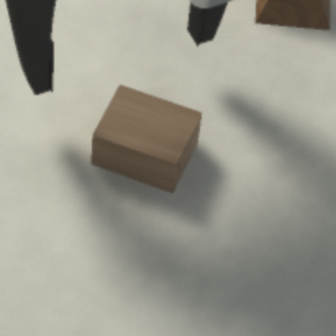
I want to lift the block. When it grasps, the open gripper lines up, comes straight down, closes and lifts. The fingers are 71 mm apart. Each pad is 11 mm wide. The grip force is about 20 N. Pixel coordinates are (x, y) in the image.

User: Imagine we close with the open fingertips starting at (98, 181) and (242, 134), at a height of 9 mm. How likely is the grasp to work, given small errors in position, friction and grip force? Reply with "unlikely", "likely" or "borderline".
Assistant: unlikely
